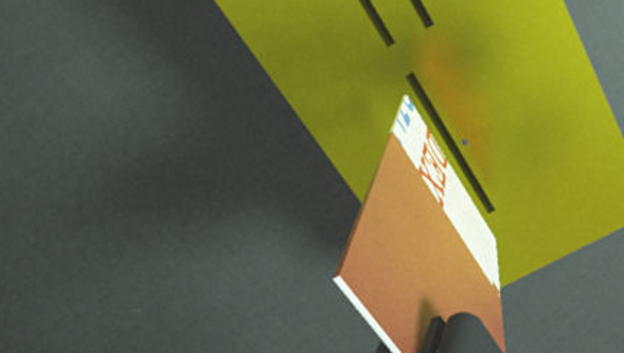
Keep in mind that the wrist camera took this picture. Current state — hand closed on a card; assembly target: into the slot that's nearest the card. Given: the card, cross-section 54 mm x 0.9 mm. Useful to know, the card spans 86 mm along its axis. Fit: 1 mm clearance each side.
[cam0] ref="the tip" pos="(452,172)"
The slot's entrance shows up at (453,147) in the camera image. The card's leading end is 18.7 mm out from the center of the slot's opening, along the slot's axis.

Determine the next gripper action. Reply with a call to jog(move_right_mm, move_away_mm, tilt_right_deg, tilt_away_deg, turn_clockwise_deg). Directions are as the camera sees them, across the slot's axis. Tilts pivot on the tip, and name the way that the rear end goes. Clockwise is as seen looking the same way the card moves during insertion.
jog(-0.3, -0.4, 0, 0, 0)

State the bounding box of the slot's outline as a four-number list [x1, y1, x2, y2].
[404, 72, 495, 214]

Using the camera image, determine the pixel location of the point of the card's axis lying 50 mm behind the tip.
(446,268)

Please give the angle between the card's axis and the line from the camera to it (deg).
24°

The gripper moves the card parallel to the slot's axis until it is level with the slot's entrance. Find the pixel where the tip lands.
(453,148)

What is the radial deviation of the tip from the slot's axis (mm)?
0.5 mm
